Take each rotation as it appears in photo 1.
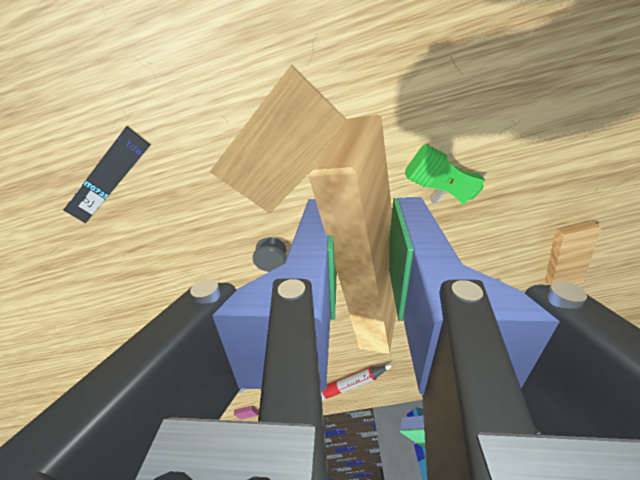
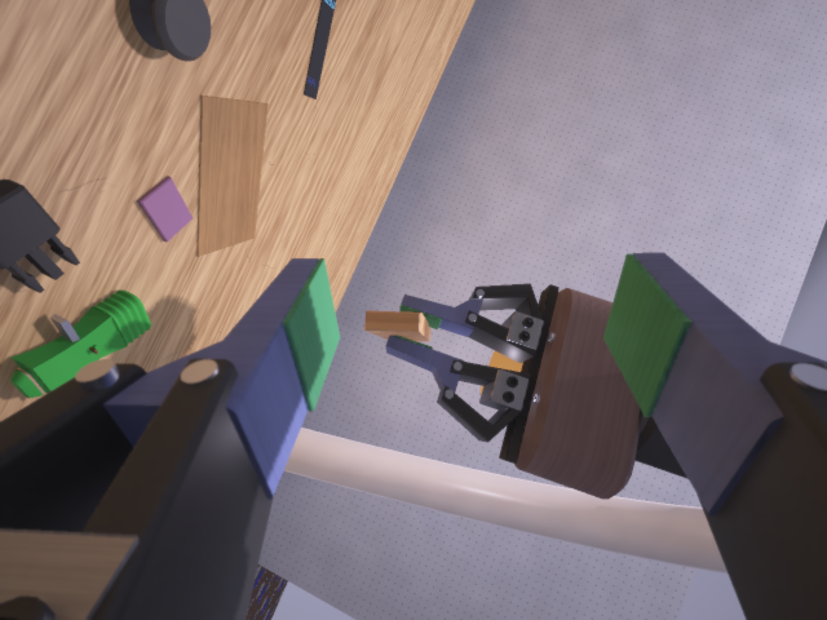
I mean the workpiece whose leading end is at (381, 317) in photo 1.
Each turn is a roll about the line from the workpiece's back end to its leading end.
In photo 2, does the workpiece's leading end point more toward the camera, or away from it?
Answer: toward

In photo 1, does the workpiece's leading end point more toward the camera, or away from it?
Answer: away

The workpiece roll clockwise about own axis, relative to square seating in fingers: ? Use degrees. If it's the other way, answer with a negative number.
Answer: 15

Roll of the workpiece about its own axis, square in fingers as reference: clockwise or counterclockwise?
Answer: clockwise
